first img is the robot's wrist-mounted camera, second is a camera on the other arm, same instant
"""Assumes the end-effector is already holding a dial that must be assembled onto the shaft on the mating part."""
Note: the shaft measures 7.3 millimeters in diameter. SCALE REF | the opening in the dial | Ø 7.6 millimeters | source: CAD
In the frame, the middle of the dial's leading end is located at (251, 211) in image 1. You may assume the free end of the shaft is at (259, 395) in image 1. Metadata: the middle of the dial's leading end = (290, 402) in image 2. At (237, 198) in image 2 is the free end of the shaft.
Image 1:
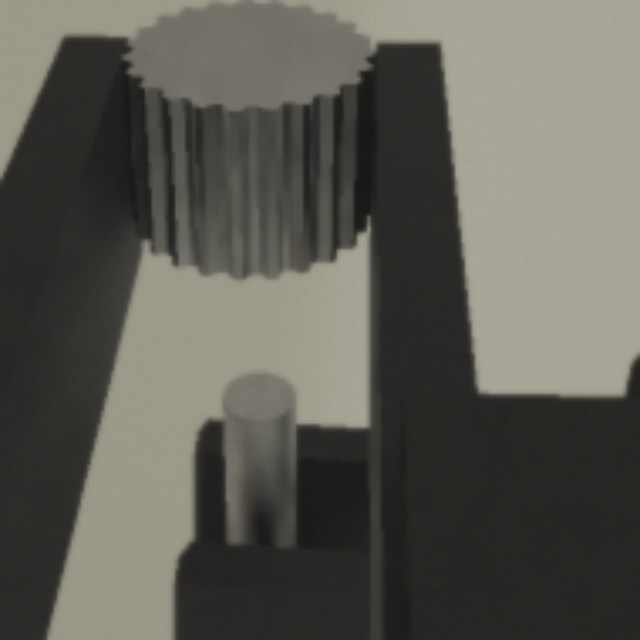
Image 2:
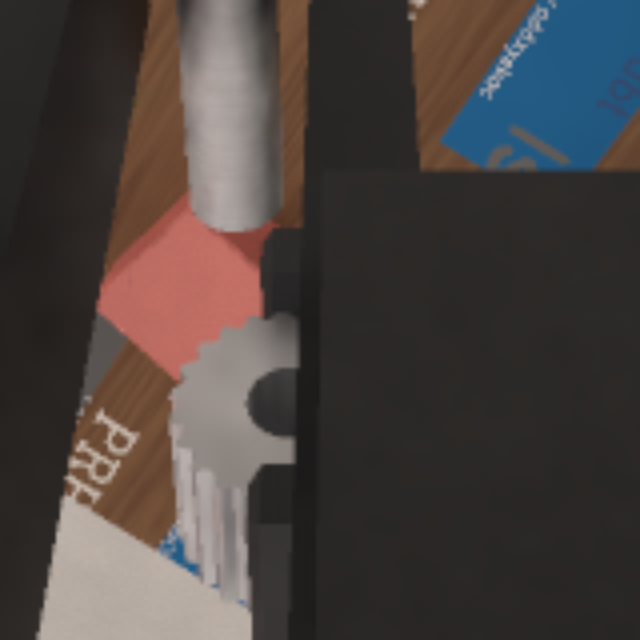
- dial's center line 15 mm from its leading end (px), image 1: (249, 58)
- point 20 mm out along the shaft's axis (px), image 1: (256, 227)
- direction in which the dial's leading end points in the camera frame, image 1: [-0.01, 0.86, 0.50]
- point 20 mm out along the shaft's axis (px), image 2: (245, 370)
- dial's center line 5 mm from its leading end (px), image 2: (291, 439)
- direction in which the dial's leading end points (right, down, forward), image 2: [0.01, -0.83, -0.55]
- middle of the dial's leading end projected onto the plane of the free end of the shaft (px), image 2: (284, 197)
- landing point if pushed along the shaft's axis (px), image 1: (256, 421)
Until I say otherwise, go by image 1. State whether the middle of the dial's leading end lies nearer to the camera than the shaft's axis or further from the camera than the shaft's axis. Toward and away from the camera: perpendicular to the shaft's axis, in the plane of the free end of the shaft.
nearer
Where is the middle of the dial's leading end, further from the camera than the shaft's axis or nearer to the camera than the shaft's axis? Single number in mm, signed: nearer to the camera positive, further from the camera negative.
+4
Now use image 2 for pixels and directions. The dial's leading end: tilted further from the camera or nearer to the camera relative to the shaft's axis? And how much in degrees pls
0°
